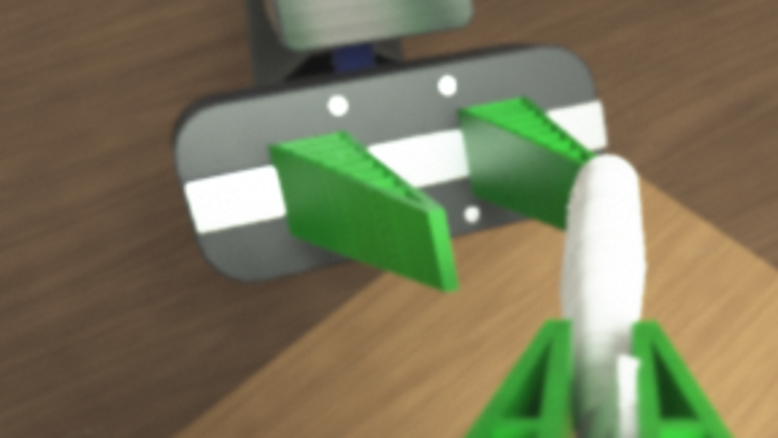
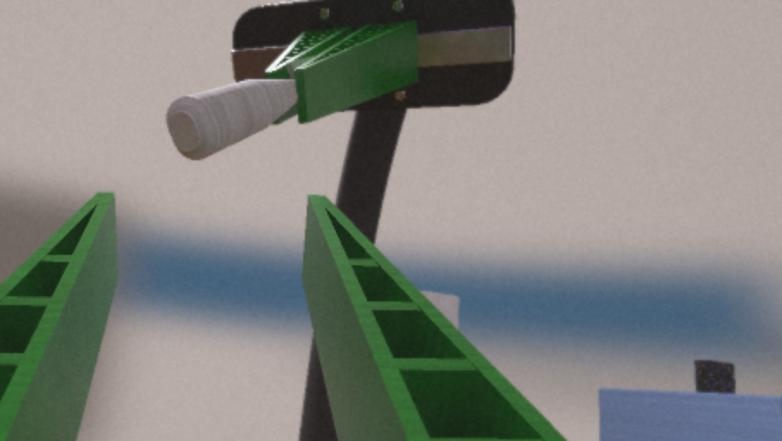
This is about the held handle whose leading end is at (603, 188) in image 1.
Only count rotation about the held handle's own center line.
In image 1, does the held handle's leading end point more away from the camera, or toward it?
away
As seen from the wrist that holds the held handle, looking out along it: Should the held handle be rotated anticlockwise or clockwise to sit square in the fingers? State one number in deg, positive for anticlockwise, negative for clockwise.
18
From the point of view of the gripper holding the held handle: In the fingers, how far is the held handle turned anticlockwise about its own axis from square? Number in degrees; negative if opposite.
-18
